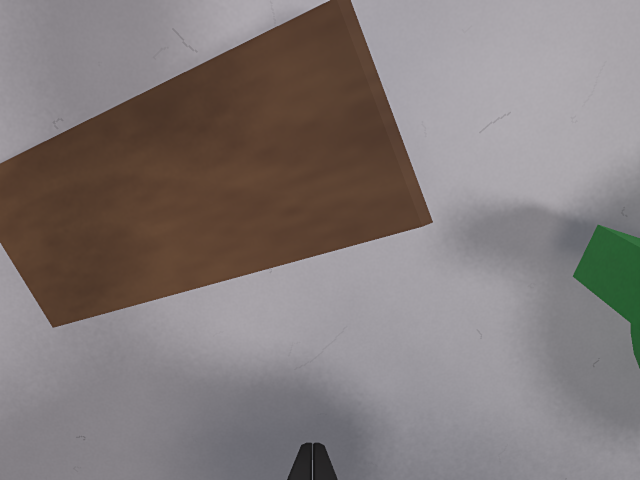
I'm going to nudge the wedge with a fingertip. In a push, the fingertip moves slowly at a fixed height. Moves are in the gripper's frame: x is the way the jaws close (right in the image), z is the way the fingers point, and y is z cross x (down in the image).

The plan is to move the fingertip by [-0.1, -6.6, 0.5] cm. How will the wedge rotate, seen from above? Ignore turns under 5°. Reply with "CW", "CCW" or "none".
CCW

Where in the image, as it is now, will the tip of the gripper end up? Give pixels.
[308, 178]

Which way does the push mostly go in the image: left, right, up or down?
up

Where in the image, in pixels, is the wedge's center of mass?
[230, 168]

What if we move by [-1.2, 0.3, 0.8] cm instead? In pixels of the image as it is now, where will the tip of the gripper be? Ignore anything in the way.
[265, 432]

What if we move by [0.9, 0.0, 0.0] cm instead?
[350, 448]

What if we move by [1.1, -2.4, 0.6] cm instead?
[360, 351]
